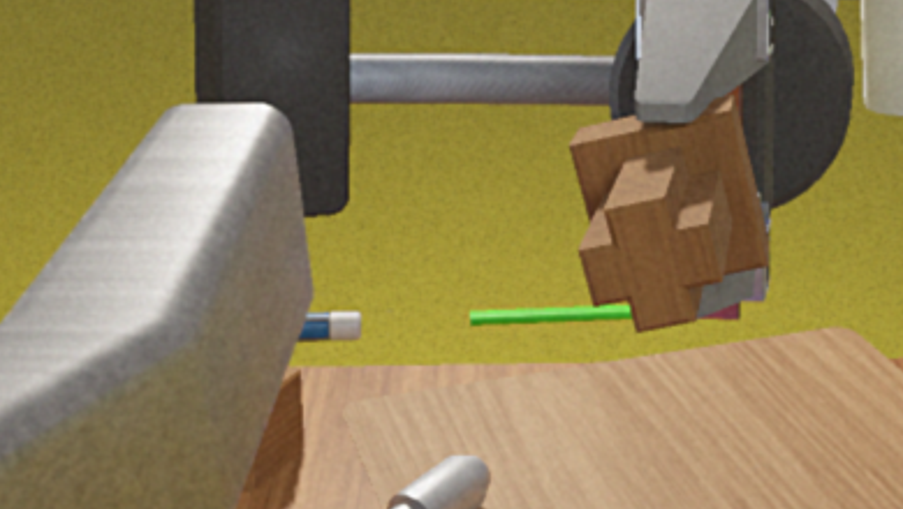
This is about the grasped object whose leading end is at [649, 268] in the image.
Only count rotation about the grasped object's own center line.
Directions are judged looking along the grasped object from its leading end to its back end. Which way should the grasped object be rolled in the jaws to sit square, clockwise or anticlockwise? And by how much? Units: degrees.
clockwise, 14°
